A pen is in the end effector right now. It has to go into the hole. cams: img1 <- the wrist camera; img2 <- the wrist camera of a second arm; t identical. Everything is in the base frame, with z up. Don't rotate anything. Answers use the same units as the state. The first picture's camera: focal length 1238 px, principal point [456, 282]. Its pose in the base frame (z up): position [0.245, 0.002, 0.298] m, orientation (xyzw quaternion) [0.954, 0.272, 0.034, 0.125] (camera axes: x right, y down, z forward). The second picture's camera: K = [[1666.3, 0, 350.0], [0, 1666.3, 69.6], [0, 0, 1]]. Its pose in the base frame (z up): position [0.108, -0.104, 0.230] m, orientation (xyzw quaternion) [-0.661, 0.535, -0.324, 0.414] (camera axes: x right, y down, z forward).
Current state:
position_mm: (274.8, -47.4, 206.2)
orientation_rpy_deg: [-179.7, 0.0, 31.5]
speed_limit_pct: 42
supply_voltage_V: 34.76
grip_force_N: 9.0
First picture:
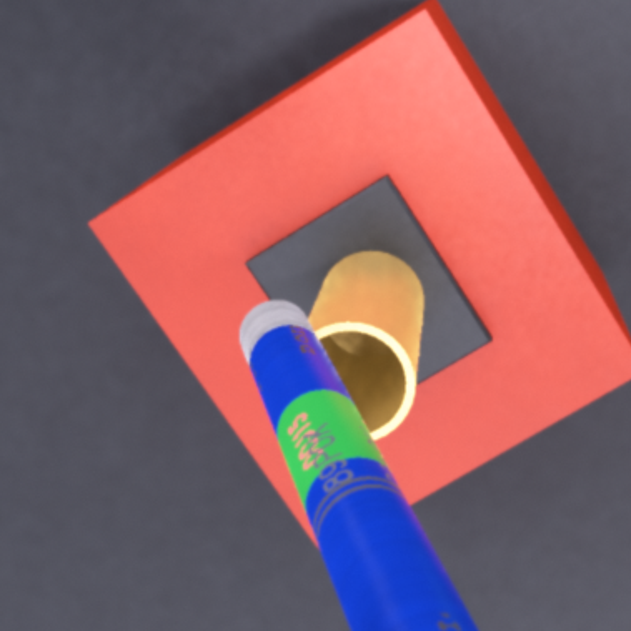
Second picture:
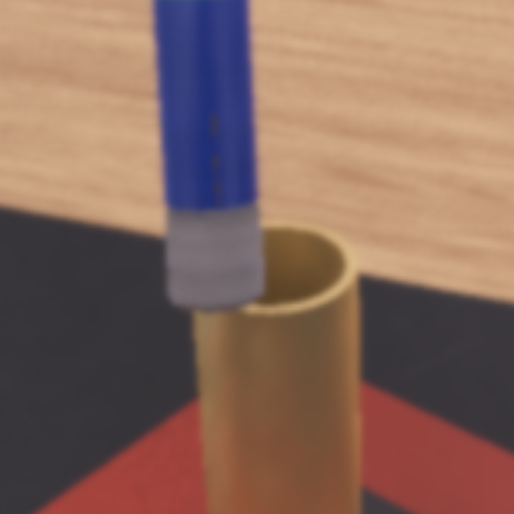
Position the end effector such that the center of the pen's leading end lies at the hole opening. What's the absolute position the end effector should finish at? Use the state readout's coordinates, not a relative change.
(288.7, -49.9, 202.2)
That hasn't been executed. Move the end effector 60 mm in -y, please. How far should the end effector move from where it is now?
(0.0, -60.0, 0.0)
